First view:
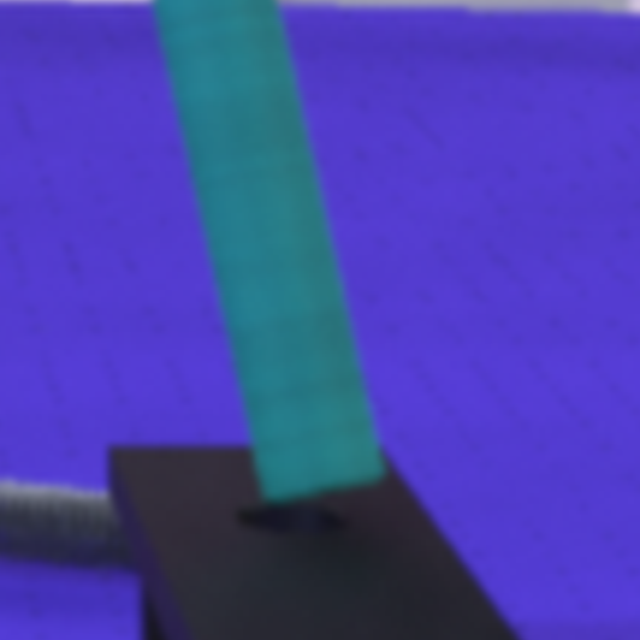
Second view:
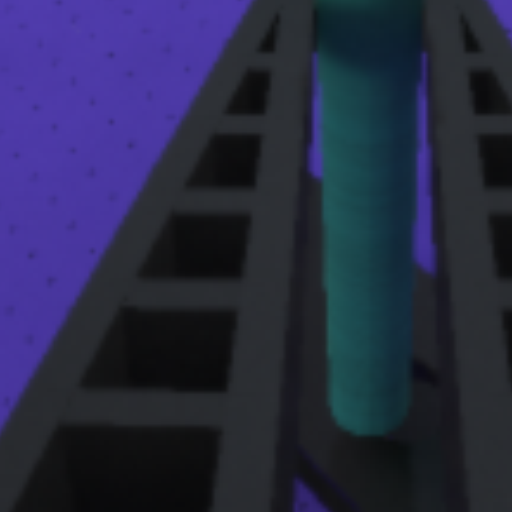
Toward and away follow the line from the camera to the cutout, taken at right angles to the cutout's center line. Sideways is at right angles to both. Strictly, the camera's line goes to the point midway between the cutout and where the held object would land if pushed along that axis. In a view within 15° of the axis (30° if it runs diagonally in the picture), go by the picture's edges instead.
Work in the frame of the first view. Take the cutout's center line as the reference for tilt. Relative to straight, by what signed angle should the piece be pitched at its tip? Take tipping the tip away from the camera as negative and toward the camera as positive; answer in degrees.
-12°
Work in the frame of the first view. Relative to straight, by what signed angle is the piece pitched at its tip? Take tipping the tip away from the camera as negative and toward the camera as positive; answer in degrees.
+12°
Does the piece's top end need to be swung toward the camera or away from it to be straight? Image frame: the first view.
The top end needs to be swung toward the camera.
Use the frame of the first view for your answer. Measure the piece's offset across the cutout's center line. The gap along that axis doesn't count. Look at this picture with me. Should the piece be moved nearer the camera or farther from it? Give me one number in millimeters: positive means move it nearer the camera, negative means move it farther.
-1.7 mm
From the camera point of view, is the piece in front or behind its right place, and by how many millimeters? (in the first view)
In front, 1.7 mm
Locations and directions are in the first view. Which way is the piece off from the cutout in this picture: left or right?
right
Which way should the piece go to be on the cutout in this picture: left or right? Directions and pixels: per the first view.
left
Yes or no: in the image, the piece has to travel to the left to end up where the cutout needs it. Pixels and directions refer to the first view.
Yes
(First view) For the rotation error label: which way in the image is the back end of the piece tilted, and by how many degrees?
Left, 14°
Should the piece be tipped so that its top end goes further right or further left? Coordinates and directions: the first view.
right
